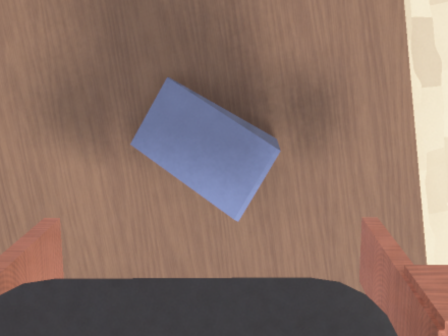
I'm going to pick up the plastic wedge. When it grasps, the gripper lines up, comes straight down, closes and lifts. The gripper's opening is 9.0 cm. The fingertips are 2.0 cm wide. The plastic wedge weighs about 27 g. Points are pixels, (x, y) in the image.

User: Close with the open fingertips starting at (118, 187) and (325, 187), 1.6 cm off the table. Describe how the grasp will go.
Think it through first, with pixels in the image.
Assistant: Way in: clear.
The fingers overlap it by 1.0 cm from their tips.
They meet a corner or a slope.
That's too steep for friction to hold.
Answer: It slips out of the fingers as they lift.
